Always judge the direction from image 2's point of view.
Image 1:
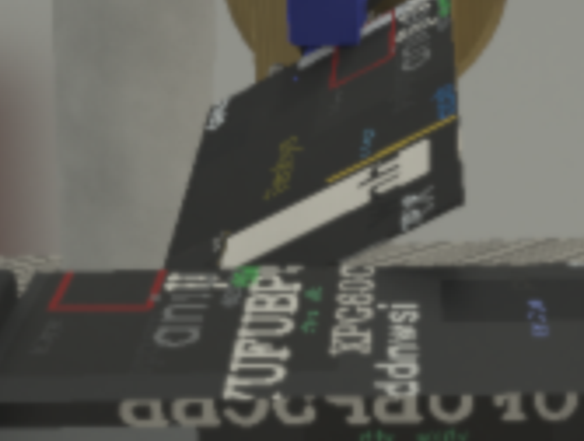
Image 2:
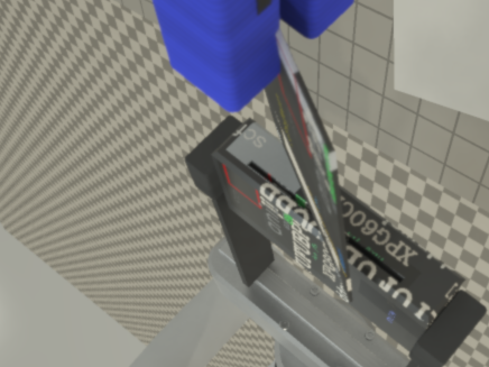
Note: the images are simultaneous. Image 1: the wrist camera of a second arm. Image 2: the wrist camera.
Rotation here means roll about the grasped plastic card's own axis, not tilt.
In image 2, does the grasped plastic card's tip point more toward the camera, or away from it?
away
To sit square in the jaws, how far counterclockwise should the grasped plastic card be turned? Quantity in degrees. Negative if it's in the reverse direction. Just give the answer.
+28
